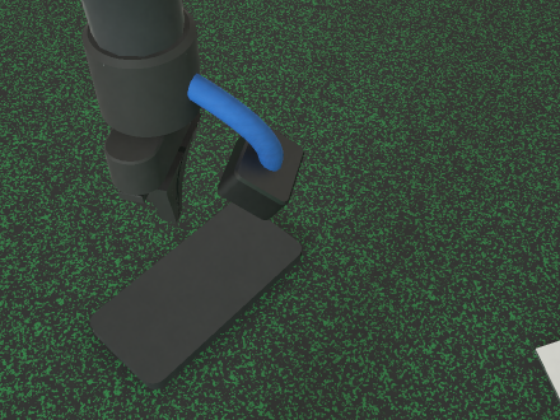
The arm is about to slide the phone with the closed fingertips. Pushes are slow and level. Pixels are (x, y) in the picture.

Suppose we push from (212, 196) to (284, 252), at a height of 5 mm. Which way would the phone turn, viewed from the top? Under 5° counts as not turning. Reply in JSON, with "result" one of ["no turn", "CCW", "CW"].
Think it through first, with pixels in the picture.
In the picture, it goes mostly right.
The center of mass is at (200, 286).
The push's line passes above the center of mass.
Pushing right, above the center of mass, turns it clockwise.
Answer: {"result": "CW"}
